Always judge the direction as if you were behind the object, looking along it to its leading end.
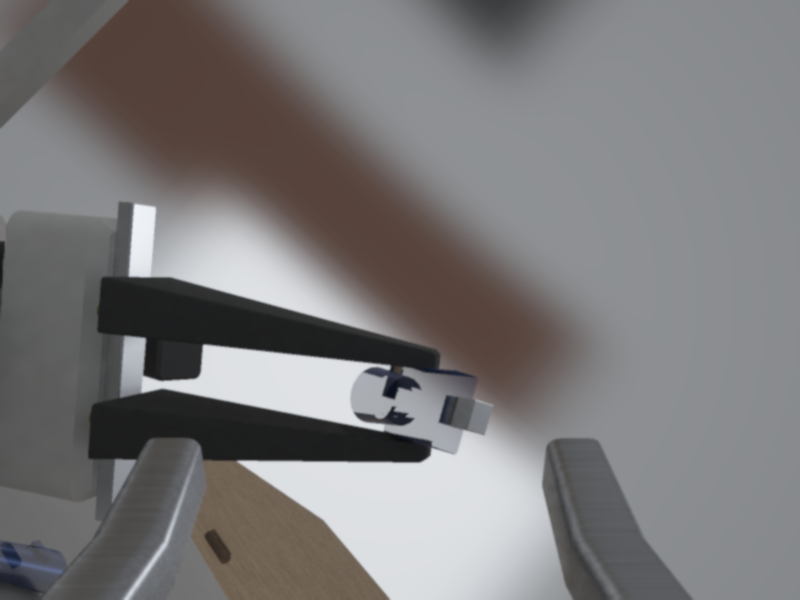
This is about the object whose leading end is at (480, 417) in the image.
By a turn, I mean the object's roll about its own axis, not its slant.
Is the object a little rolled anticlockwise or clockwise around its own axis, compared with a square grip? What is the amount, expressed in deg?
Anticlockwise, 14°
